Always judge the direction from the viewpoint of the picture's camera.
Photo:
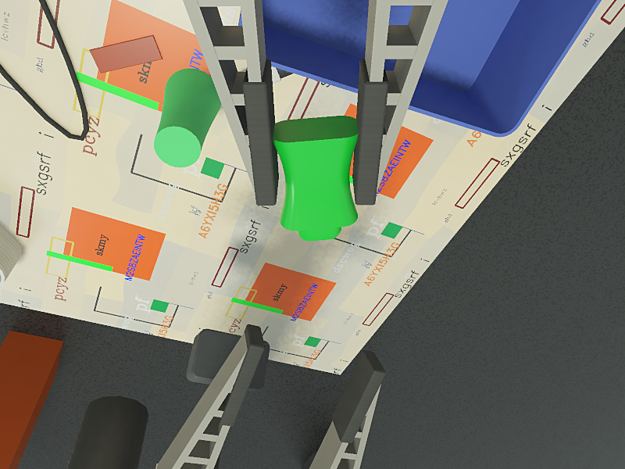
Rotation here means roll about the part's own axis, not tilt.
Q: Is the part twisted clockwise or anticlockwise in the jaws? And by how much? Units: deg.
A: anticlockwise, 5°
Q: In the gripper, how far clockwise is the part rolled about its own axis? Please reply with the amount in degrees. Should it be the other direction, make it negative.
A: -5
